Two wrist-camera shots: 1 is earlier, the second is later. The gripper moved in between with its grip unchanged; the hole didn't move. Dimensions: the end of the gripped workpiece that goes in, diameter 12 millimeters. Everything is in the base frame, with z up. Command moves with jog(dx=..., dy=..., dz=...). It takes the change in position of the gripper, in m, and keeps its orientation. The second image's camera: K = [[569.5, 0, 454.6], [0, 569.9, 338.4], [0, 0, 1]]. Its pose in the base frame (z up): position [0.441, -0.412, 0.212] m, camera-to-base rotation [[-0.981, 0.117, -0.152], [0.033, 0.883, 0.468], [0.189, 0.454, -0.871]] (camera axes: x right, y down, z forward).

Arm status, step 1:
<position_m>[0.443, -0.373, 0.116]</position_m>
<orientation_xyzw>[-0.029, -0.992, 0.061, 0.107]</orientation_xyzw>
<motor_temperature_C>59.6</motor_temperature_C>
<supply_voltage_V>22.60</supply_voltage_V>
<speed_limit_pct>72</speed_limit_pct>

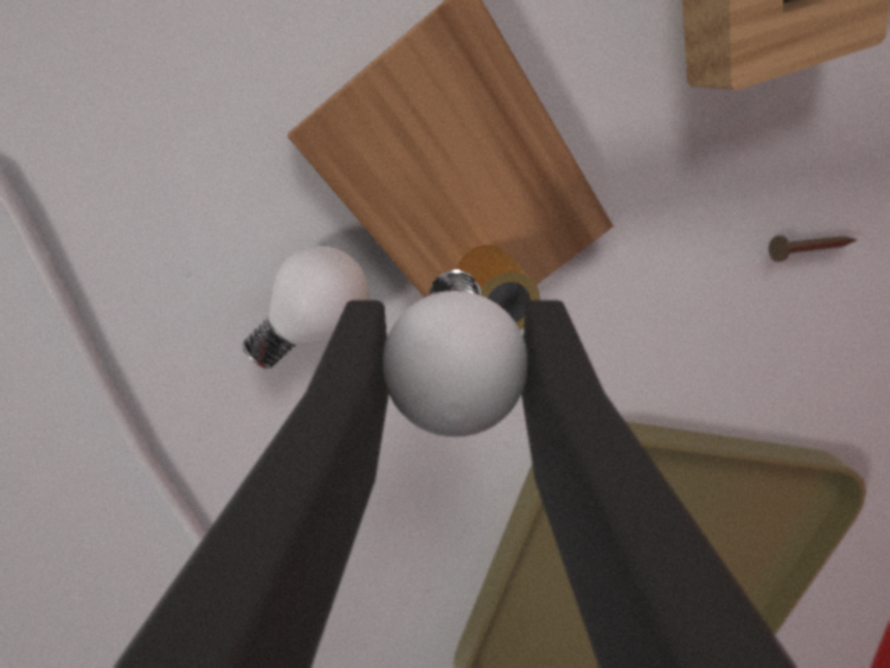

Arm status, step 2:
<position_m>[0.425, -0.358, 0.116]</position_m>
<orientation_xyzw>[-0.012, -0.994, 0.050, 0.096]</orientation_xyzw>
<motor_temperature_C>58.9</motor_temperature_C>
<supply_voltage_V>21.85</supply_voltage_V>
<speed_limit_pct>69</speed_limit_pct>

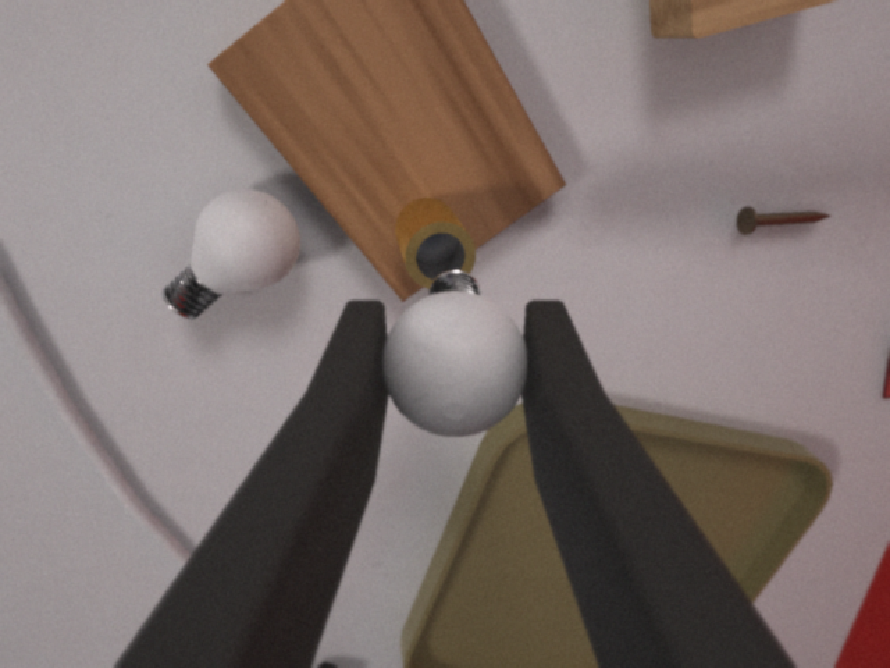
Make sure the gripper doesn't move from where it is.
jog(dx=0.000, dy=0.000, dz=0.000)
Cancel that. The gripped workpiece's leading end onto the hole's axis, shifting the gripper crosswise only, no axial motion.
jog(dx=0.000, dy=-0.002, dz=0.000)
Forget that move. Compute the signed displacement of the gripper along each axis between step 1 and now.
[-0.018, 0.015, 0.000]
